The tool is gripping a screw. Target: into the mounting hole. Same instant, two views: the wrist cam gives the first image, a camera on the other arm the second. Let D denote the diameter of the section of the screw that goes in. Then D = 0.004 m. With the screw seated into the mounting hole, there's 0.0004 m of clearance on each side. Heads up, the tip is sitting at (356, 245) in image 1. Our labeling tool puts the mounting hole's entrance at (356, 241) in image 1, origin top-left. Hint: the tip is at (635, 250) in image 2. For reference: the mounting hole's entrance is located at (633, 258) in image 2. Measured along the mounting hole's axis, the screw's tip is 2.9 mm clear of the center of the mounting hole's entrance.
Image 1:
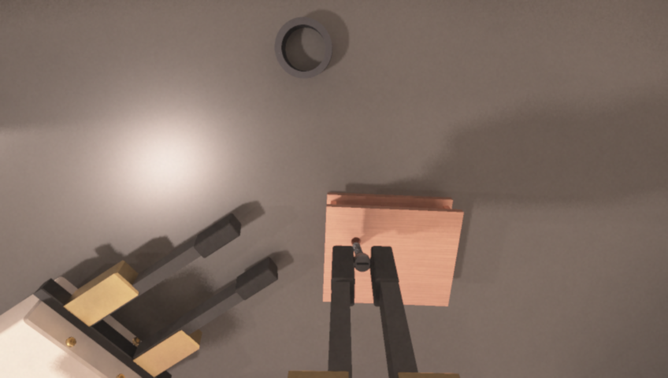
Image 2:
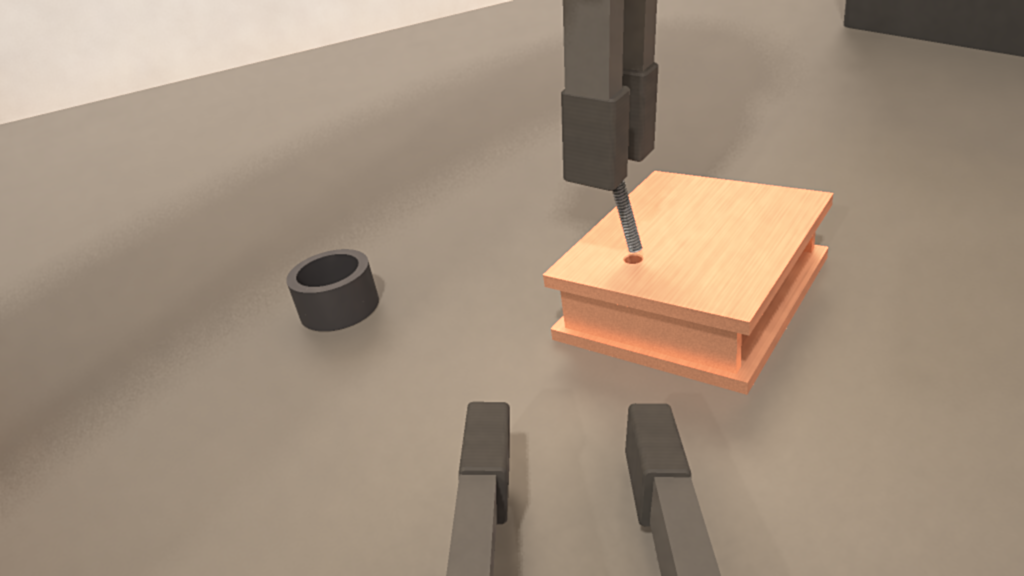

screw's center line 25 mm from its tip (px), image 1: (361, 260)
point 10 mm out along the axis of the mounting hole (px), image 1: (357, 251)
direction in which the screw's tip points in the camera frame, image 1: [-0.03, -0.11, 0.99]
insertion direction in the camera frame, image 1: [0.00, -0.32, 0.95]
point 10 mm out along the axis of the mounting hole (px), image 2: (631, 225)
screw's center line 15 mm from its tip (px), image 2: (621, 197)
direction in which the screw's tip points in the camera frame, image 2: [0.31, 0.87, 0.38]
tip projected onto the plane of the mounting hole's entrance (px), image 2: (636, 259)
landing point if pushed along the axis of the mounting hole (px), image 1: (356, 243)

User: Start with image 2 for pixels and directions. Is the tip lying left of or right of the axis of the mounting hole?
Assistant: right

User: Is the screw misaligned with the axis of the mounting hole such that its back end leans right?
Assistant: no

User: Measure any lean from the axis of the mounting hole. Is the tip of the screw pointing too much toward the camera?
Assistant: Yes

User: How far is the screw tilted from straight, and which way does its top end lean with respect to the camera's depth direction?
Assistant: 7.4 degrees, top end away from the camera

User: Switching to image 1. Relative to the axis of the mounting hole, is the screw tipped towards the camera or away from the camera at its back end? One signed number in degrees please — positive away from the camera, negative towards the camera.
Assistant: -12.4
